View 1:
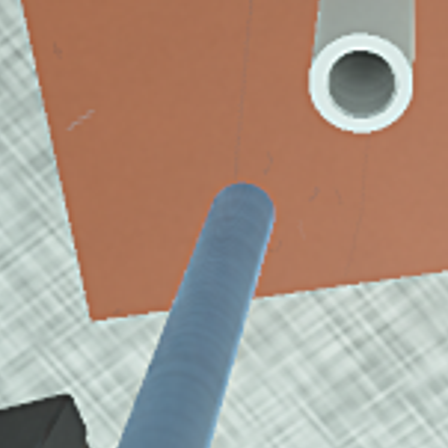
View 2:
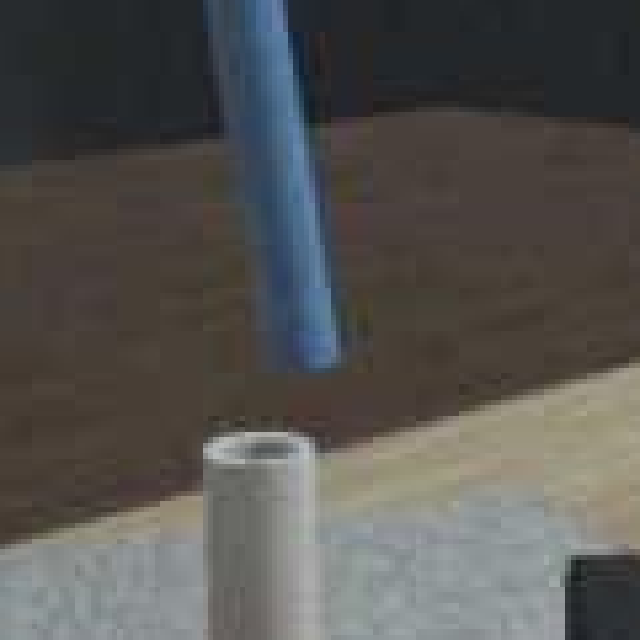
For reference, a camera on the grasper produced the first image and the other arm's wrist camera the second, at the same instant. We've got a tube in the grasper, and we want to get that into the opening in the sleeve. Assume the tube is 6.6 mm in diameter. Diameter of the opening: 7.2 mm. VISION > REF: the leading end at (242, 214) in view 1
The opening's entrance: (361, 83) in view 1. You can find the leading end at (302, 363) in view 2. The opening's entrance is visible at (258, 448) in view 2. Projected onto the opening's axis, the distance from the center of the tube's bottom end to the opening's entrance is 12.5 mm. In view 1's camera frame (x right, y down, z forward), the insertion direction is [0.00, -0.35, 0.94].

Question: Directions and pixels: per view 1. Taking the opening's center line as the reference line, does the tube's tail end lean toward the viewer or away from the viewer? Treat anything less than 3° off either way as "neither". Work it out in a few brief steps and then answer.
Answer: Leading end at (242, 214)
50 mm back along its center line: (194, 356)
If it were straight, that would be at (203, 434)
The difference has a component of 73.7 px toward the viewer
At about 10.73 px/mm, that's 73.7 / 10.73 = 6.9 mm
Its tail end leans asin(6.9 / 50) = 8° that way, so its leading end points away from the viewer
Answer: Toward
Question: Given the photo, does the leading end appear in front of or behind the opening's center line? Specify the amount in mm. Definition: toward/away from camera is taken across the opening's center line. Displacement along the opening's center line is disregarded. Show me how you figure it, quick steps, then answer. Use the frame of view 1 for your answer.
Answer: View 1: leading end at (242, 214), opening at (361, 83)
View 2: leading end at (302, 363), opening at (258, 448)
Let g be the gap along the axis, d the offset away from view 1's camera, and s the offset to the right in view 1
s ≈ -10.6 mm
In view 1 it looks 14.2 mm out along the axis: 0.33 g + 0.94 d + 0.06 s = 14.2
In view 2 it looks 7.5 mm out along the axis: 0.96 g - 0.15 d + 0.25 s = 7.5
Solving: g = 12.4 mm, d = 11.4 mm
Answer: Behind, 11.4 mm
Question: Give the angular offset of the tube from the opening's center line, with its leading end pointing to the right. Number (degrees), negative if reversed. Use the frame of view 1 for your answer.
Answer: 2
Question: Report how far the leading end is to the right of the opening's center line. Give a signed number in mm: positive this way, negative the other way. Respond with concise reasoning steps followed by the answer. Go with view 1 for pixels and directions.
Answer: Leading end at (242, 214), opening at (361, 83)
Gap along the axis ≈ 12.5 mm
Pushed straight in, it lands at (250, 170)
Its miss has a component of 99.1 px to the left
Scale that way ≈ 9.39 px/mm
Offset = 99.1 / 9.39 = 10.6 mm
Answer: -10.6
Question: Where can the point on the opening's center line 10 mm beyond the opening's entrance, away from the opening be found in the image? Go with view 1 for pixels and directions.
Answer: (358, 115)
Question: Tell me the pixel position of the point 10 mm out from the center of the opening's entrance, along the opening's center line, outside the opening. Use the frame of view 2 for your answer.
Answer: (255, 350)
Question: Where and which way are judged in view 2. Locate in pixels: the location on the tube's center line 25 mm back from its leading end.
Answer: (258, 90)
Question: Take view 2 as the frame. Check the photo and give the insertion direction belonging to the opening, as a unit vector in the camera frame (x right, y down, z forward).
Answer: [0.01, 0.98, 0.20]
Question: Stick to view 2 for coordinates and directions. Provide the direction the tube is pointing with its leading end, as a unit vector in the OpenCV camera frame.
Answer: [0.15, 0.98, 0.16]
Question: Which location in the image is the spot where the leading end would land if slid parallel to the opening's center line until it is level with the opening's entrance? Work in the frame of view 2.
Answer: (305, 494)
